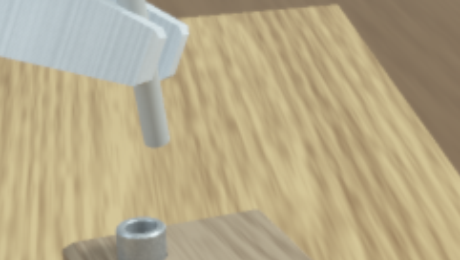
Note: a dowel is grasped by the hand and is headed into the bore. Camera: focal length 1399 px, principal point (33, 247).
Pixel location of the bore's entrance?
(140, 226)
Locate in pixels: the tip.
(156, 140)
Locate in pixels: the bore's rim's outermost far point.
(140, 219)
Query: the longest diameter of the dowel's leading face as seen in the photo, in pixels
26
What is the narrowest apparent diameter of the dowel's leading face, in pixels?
15
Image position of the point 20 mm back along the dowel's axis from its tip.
(140, 53)
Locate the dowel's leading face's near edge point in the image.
(157, 147)
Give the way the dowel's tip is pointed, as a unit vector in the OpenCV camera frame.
[0.20, 0.75, 0.63]
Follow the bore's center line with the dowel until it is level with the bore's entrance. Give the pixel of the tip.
(159, 176)
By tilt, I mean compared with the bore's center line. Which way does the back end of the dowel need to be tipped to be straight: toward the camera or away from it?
The back end needs to be tipped away from the camera.
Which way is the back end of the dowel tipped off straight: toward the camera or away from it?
The back end is tipped toward the camera.
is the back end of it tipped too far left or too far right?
left
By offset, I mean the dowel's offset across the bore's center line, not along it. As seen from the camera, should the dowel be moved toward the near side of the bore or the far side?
near
